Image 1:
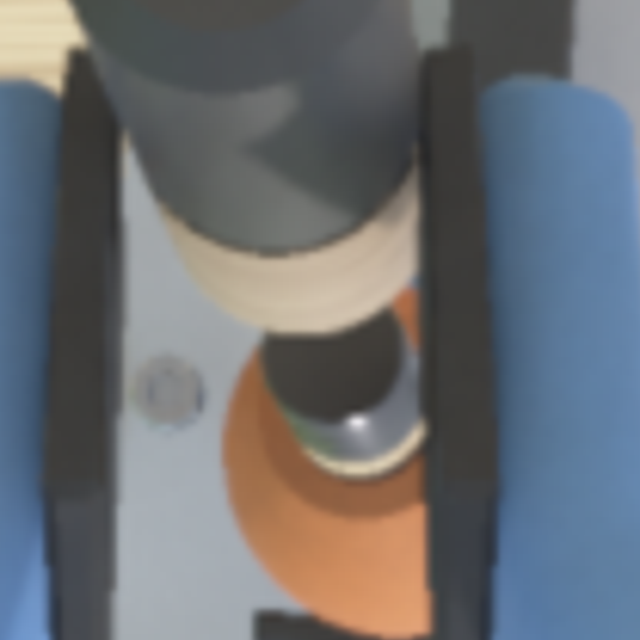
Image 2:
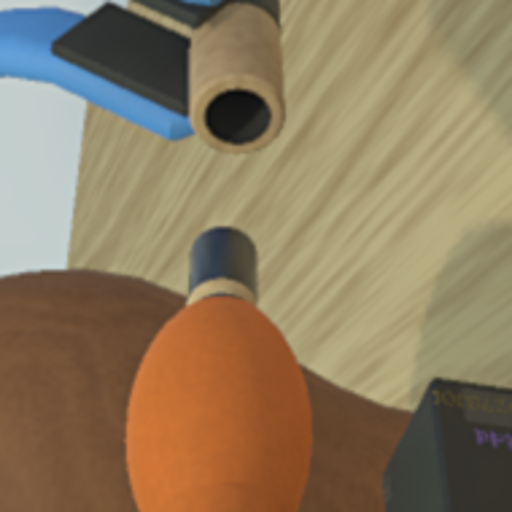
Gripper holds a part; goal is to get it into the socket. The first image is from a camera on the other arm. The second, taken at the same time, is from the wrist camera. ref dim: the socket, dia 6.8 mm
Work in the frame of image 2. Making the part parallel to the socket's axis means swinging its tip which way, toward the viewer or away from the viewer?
toward
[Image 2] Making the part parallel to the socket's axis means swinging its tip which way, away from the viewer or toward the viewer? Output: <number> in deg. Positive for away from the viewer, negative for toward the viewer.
-3
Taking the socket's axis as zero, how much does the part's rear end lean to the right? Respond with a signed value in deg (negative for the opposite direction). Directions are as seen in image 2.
-1
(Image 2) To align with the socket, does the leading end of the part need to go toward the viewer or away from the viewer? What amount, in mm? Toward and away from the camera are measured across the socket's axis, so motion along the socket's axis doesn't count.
0.1 mm away
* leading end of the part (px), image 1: [332, 351]
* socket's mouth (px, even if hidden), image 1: [302, 198]
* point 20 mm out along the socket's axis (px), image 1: [331, 303]
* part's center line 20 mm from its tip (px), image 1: [379, 441]
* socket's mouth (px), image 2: [237, 116]
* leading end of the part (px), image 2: [223, 252]
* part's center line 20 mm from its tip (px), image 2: [220, 390]
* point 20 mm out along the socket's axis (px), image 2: [239, 238]
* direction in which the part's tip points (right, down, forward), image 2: [0.02, -0.57, 0.82]
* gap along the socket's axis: 22.2 mm
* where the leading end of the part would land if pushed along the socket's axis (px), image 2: [222, 116]
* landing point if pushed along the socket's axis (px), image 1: [300, 241]
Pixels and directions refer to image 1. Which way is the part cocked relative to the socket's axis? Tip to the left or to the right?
left
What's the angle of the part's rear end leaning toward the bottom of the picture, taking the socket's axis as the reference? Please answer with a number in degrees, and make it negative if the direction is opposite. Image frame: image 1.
1
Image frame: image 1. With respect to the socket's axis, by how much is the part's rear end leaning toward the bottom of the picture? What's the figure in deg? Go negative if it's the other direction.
1
